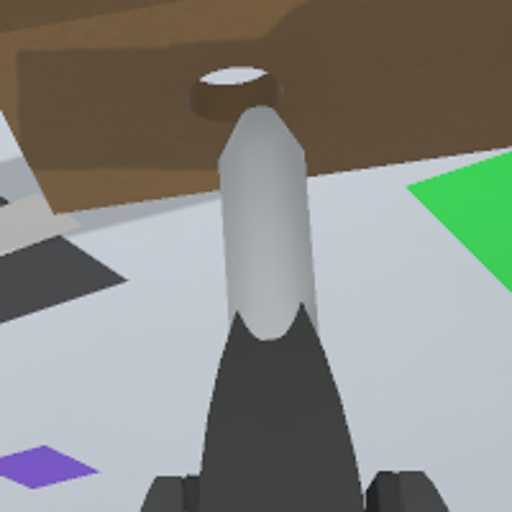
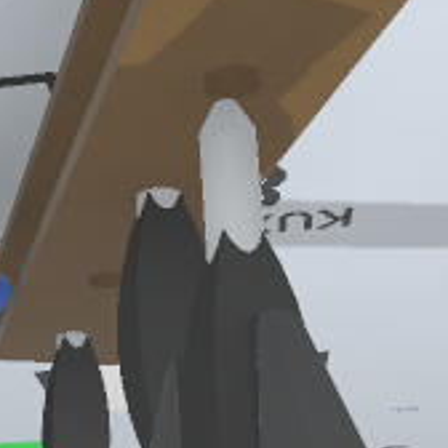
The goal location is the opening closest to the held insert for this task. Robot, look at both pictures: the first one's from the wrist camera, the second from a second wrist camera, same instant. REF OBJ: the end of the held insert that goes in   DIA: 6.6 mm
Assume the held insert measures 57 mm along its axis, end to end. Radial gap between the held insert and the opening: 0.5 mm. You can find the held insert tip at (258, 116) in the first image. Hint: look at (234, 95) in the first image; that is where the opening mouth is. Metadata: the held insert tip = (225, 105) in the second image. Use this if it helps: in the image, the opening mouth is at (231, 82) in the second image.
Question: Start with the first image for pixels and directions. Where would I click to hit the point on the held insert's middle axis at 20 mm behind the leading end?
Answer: (275, 349)

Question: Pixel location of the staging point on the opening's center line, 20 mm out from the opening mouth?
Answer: (249, 326)

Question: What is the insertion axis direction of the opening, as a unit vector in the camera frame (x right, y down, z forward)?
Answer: [-0.02, -0.95, 0.31]

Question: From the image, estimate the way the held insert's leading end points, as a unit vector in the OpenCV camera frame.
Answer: [-0.02, -0.95, 0.31]

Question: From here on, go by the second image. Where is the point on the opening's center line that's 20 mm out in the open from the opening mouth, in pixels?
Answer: (244, 236)

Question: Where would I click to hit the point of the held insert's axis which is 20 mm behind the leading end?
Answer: (236, 259)

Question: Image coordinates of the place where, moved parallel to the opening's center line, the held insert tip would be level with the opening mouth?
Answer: (224, 90)

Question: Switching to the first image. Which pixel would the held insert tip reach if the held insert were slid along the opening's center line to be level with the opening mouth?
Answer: (256, 94)

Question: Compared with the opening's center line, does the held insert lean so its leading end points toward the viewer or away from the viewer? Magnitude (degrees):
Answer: 0°
